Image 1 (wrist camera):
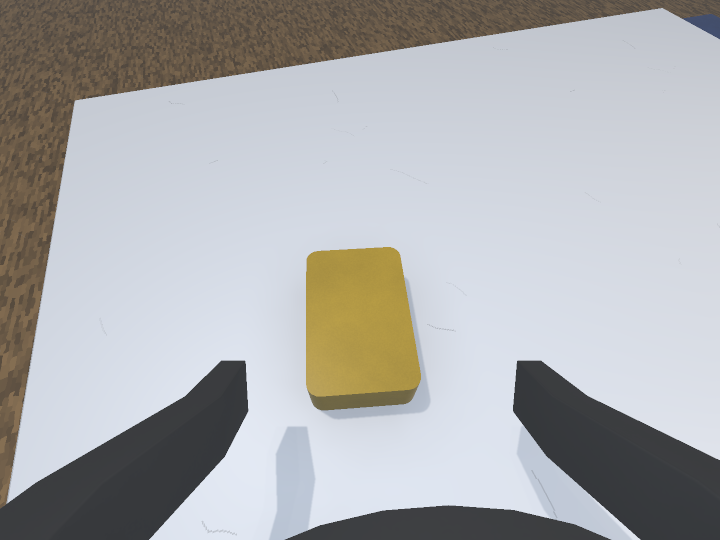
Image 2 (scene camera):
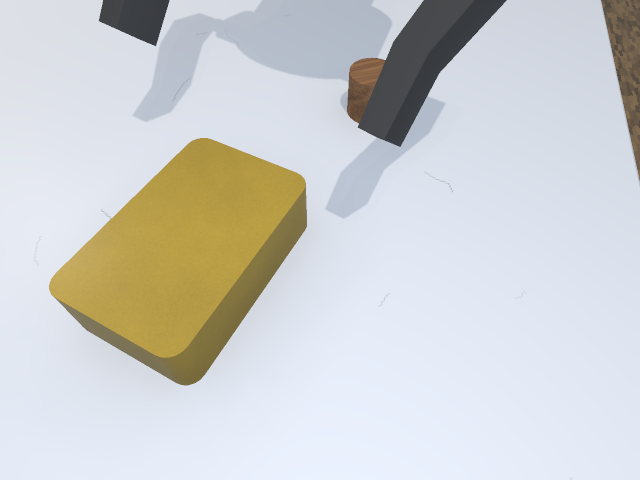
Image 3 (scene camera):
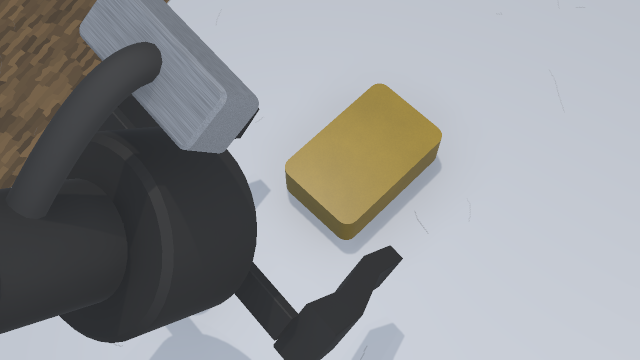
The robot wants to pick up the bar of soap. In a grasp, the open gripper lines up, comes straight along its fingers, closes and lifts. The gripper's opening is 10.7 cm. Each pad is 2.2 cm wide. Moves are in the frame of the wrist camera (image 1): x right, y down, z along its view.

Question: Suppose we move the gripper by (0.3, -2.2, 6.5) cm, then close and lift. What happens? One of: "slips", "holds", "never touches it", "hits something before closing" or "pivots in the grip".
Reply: holds
